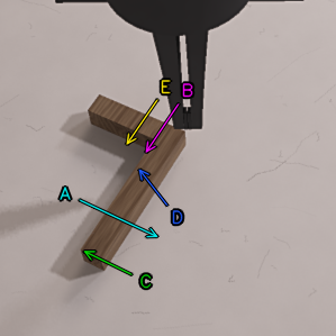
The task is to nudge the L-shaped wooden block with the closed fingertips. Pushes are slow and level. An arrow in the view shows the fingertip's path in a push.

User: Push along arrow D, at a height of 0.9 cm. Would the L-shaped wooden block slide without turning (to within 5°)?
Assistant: Yes.

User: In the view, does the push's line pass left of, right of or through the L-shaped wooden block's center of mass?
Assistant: Through it

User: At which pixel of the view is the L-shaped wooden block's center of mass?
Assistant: [133, 170]

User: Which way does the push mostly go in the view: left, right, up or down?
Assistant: up
